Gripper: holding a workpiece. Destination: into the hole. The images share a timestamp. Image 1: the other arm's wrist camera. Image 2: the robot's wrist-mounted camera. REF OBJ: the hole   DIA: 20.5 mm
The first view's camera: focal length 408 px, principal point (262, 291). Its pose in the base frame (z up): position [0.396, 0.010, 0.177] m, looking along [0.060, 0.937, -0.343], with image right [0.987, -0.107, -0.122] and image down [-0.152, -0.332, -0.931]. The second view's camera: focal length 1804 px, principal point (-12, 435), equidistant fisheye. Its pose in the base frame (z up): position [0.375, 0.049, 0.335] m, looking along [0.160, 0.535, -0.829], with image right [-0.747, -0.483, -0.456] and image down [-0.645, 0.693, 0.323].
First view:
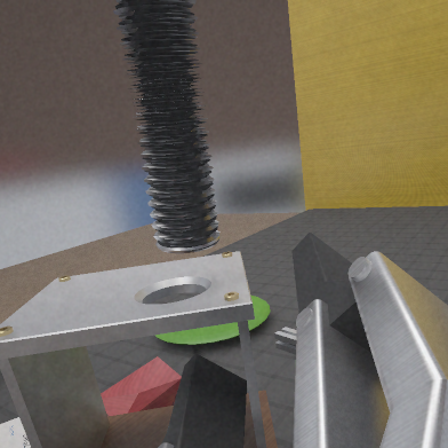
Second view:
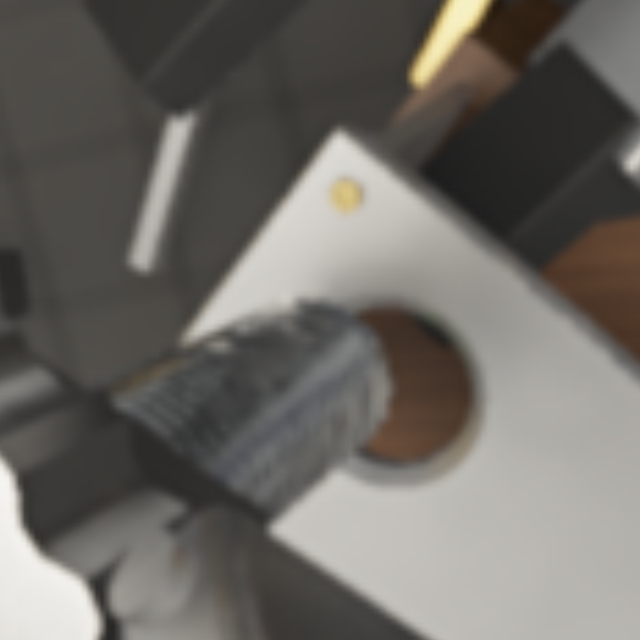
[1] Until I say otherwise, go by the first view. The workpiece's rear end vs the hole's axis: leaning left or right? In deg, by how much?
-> Right, 2°

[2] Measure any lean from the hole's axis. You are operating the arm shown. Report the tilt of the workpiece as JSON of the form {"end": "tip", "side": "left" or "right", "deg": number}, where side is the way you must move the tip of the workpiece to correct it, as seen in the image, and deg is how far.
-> {"end": "tip", "side": "right", "deg": 2}

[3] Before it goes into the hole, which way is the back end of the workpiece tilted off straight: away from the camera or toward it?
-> The back end is tilted 7° toward the camera.

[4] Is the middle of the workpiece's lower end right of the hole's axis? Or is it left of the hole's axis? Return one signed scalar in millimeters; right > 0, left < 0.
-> 7.4

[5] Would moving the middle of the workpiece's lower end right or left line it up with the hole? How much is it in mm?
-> Left, 7.4 mm

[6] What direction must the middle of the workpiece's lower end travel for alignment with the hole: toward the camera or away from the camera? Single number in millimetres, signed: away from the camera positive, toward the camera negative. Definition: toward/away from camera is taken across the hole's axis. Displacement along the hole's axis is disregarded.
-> 2.0
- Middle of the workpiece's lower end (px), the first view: (188, 242)
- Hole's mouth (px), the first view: (173, 289)
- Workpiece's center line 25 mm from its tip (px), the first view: (176, 157)
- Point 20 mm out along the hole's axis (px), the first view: (160, 227)
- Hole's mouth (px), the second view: (387, 393)
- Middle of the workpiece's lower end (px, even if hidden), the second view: (307, 381)
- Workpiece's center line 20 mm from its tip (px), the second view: (253, 416)
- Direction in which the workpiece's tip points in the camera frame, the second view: [0.44, -0.20, 0.88]
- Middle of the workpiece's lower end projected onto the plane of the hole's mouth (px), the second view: (343, 346)
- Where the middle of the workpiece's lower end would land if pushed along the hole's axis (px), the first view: (196, 286)
